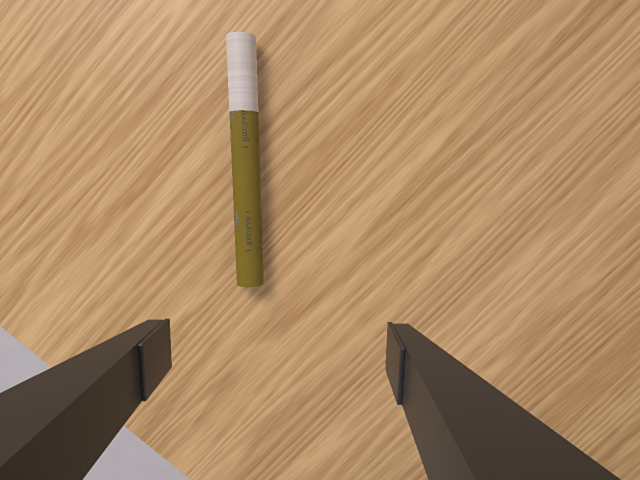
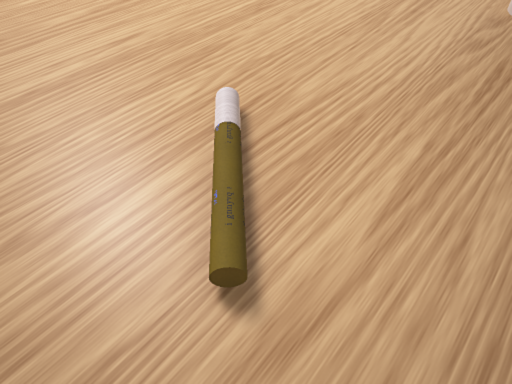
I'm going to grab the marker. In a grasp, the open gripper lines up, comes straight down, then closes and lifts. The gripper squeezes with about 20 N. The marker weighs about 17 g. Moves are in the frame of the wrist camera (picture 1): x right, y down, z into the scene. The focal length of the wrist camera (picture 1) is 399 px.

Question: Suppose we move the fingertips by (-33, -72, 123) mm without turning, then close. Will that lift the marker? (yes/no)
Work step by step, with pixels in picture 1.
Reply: Open fingertips: (193, 165) and (295, 167)
Their height above the table: 4 mm
Way in: clear.
The fingers overlap it by 12 mm from their tips.
Width at the pads: 15 mm
Once gripped, the pads press on it head-on.
Weight: about 17 g
Center of mass: (245, 165), 0 mm horizontally from the middle of where it's gripped
The pads can hold that.
Answer: yes
